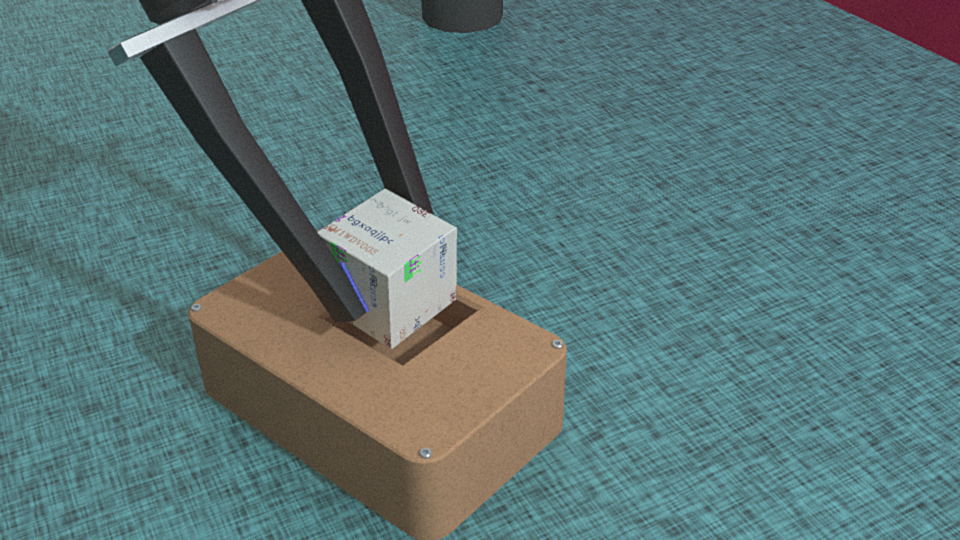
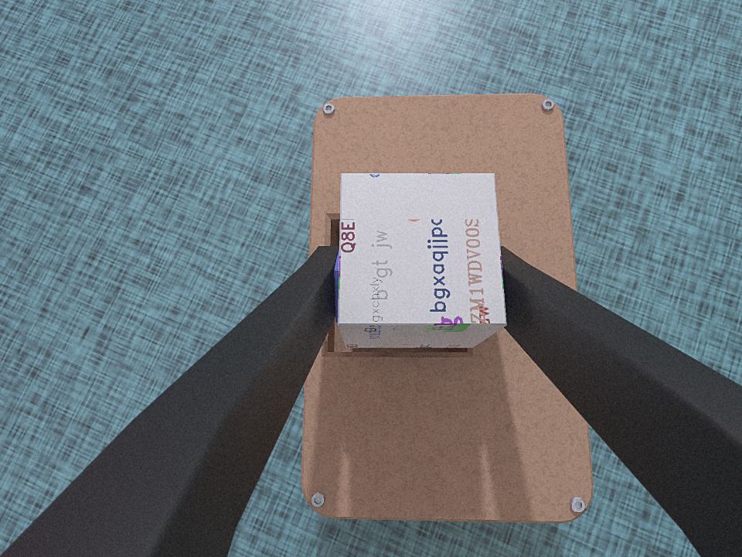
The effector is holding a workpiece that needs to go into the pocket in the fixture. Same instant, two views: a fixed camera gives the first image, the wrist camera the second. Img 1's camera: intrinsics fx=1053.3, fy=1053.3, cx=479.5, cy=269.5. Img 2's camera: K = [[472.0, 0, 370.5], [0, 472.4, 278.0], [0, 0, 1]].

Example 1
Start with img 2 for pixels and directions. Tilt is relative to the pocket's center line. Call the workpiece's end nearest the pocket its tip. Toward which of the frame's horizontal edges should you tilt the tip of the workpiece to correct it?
Toward the top edge
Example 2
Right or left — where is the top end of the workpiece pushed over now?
It is pushed over to the right.
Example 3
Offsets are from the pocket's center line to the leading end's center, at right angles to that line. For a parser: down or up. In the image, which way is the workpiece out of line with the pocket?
down
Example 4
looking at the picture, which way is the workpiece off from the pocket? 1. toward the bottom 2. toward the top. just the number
1
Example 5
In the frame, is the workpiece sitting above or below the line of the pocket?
Below
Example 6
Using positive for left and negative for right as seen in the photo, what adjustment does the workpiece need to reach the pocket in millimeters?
+3.4 mm
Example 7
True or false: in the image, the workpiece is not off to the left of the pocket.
True
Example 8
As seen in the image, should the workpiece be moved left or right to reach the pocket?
Left
